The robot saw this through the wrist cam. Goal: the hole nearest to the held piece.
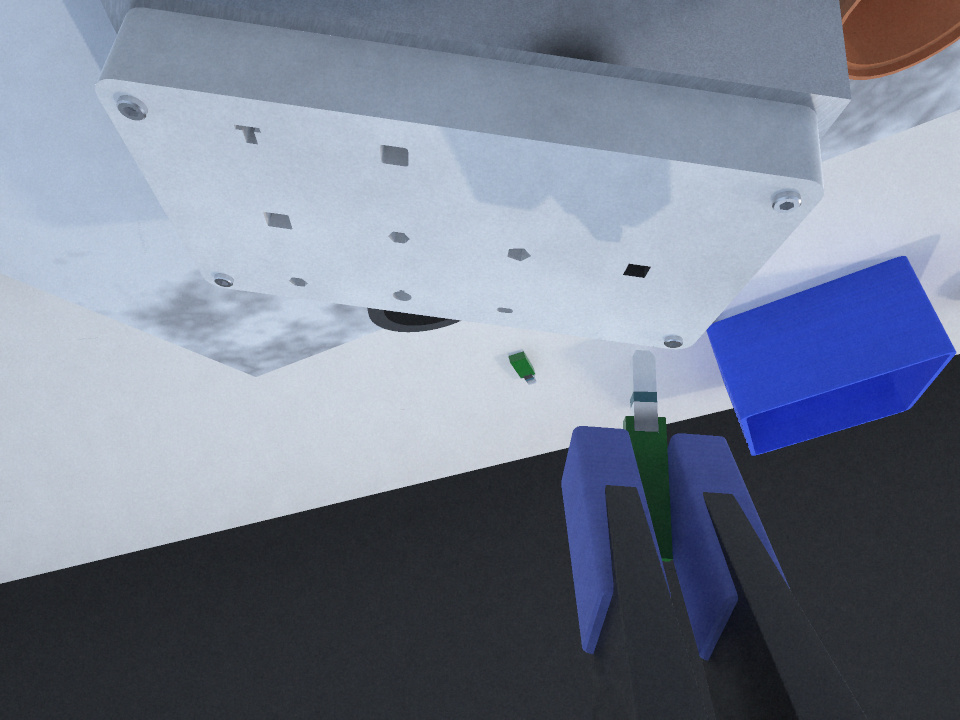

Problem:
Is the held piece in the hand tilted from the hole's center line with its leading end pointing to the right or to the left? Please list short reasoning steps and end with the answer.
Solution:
Leading end at (641, 352)
20 mm back along its center line: (645, 451)
If it were straight, that would be at (639, 450)
The difference has a component of 6.0 px to the right
At about 5.53 px/mm, that's 6.0 / 5.53 = 1.1 mm
Its back end leans asin(1.1 / 20) = 3° that way, so its leading end points to the left
Final answer: Left
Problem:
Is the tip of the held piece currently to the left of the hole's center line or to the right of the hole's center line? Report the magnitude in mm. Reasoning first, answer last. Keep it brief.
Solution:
Leading end at (641, 352), hole at (636, 270)
Gap along the axis ≈ 18.7 mm
Pushed straight in, it lands at (643, 271)
Its miss has a component of 6.9 px to the right
Scale that way ≈ 4.94 px/mm
Offset = 6.9 / 4.94 = 1.4 mm
Final answer: 1.4 mm right
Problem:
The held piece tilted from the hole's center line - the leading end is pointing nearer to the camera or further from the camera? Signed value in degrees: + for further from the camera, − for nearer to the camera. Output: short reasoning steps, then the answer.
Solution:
If it were straight, the held piece would be seen about 65° from end-on
It's seen about 67° from end-on
Its back end leans 67 - 65 = 2° further from the camera, so its leading end points nearer to the camera
Final answer: -2
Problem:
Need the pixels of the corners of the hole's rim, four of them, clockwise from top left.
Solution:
(628, 263), (651, 266), (644, 278), (622, 274)
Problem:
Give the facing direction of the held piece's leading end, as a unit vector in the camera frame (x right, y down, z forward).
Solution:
[0.05, -0.92, 0.38]
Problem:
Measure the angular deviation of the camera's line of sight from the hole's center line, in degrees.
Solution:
59
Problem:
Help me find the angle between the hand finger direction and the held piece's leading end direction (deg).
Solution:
33
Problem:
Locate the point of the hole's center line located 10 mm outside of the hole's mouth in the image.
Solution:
(635, 313)
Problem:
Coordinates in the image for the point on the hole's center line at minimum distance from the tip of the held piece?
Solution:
(634, 352)
